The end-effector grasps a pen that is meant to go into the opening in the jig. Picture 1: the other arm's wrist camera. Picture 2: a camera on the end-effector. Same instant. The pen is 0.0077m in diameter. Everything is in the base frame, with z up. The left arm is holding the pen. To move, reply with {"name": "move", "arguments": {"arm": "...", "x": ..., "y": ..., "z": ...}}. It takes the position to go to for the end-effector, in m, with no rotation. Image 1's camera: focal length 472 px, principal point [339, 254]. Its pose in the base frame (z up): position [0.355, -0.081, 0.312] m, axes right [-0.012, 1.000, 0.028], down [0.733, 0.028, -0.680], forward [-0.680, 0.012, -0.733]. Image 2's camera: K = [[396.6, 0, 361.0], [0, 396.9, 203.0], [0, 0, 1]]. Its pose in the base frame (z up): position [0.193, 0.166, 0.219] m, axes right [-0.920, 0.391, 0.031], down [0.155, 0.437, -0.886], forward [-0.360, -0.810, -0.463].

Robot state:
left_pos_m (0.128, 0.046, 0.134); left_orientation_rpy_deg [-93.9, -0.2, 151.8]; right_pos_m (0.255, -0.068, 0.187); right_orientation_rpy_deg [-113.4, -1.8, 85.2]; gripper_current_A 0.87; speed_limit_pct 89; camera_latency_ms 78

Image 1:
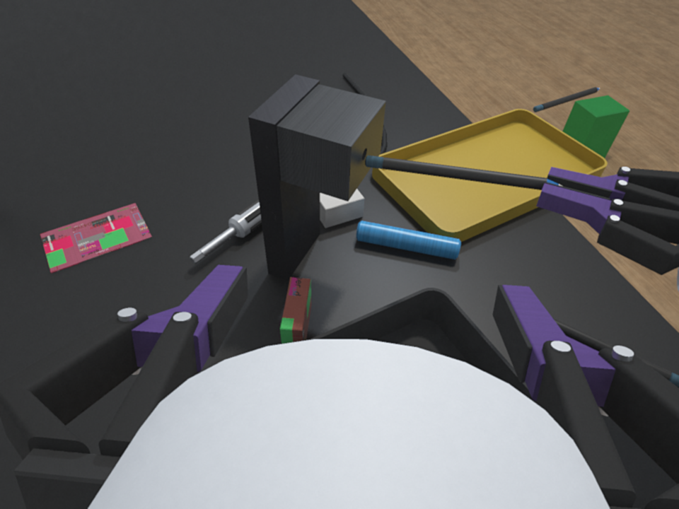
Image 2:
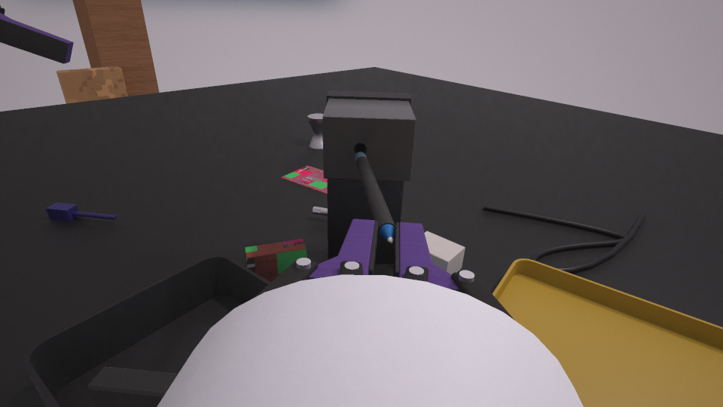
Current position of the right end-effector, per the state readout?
(0.255, -0.068, 0.187)
